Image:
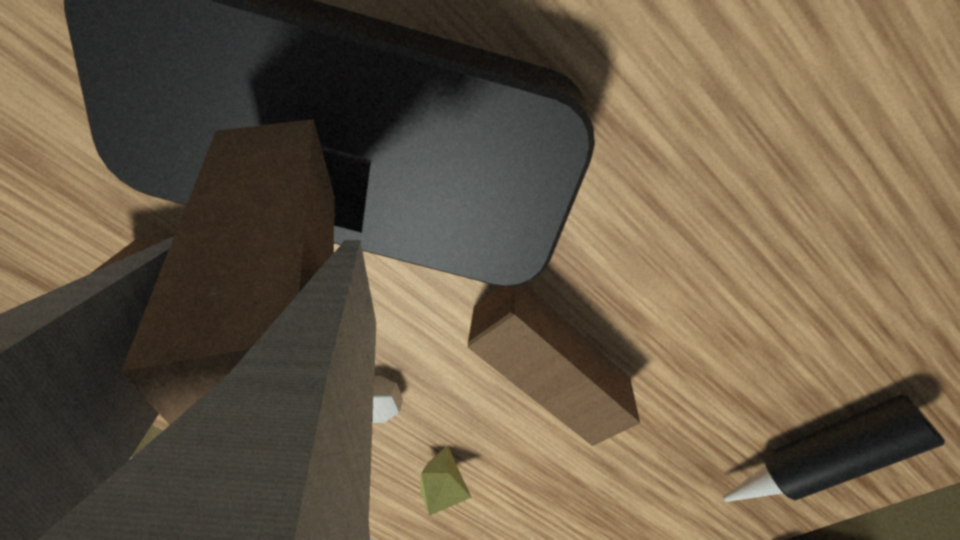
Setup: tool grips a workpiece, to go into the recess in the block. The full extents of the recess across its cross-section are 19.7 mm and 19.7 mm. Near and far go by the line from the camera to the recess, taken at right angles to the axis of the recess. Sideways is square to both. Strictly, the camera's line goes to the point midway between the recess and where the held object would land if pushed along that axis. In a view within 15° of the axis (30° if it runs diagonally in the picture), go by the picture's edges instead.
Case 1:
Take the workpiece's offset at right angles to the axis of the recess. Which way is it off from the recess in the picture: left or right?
Left
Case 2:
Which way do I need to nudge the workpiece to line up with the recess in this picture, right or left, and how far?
Right, 10.1 mm
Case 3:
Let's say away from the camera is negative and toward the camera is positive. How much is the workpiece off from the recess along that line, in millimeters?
+1.2 mm
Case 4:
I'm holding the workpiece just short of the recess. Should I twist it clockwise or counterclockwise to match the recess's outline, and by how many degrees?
Clockwise, 16 degrees.
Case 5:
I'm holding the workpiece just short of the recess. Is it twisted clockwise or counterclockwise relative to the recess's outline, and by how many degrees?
Counterclockwise, 16 degrees.
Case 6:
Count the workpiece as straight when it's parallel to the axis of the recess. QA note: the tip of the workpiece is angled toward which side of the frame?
Left
